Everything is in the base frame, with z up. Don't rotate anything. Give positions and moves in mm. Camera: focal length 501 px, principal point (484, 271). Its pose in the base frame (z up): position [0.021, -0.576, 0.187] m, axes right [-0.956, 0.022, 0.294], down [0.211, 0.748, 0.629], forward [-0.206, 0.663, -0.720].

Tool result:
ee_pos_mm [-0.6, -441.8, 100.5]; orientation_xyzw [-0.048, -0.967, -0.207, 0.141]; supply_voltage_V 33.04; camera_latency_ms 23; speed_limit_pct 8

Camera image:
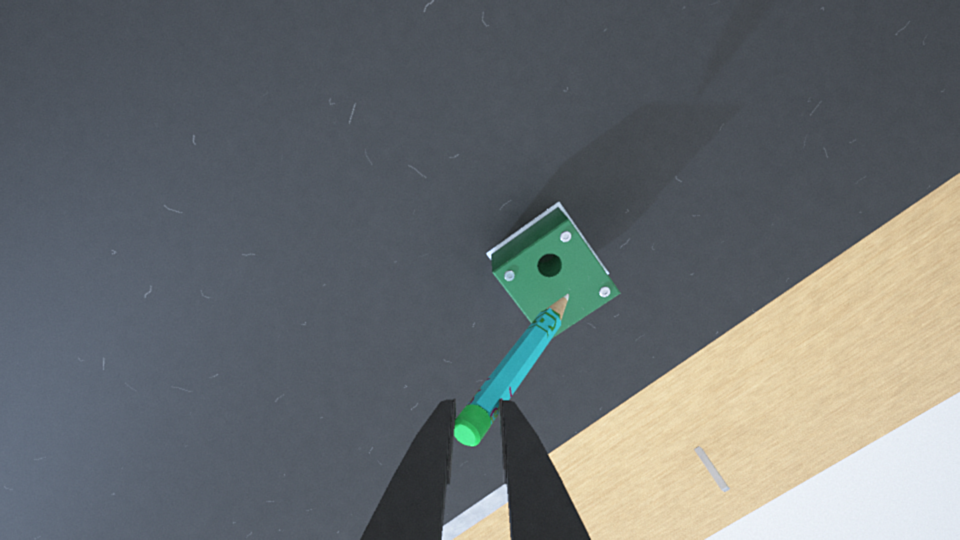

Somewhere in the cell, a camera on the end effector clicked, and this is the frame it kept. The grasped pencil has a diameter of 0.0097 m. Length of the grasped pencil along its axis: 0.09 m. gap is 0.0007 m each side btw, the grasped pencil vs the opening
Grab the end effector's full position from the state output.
[-0.6, -441.8, 100.5]
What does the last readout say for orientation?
[-0.048, -0.967, -0.207, 0.141]
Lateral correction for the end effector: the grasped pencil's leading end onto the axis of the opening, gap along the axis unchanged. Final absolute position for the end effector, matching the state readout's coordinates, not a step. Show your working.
Now at [-0.6, -441.8, 100.5]
Move by [5.3, -9.8, -6.2]
x: -0.6 + 5.3 = 4.7
y: -441.8 - 9.8 = -451.6
z: 100.5 - 6.2 = 94.3
Answer: [4.7, -451.6, 94.3]
